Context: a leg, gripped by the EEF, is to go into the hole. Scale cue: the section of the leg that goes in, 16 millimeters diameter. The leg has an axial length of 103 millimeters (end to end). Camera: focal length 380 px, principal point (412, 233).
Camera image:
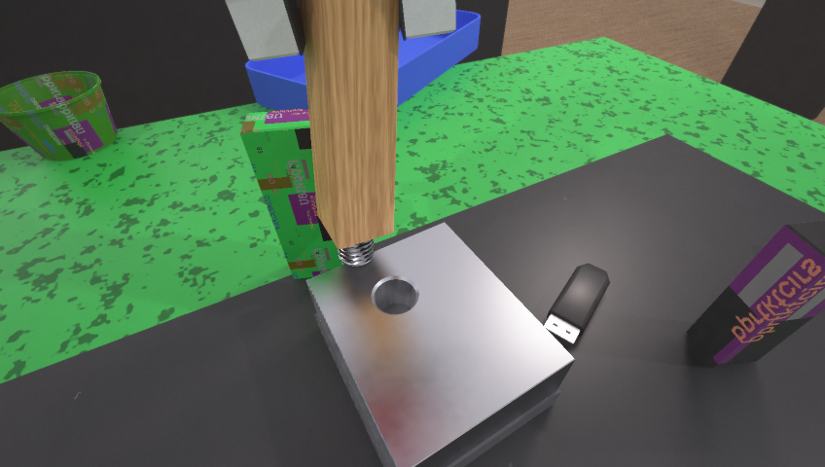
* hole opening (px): (395, 294)
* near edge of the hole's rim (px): (398, 312)
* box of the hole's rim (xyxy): [373, 277, 416, 312]
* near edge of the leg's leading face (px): (357, 265)
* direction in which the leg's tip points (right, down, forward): [-0.08, 0.74, 0.67]
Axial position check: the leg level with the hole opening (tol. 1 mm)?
yes
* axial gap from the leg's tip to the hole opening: 0.9 mm
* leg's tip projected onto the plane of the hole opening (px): (356, 255)
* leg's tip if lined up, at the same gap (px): (395, 293)
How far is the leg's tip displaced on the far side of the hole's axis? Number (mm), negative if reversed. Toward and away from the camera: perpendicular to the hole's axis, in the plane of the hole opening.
+23.9
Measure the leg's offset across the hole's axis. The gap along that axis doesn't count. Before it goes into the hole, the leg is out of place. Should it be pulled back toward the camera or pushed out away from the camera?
Pulled back
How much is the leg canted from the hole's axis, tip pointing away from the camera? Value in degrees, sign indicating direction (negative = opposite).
-1
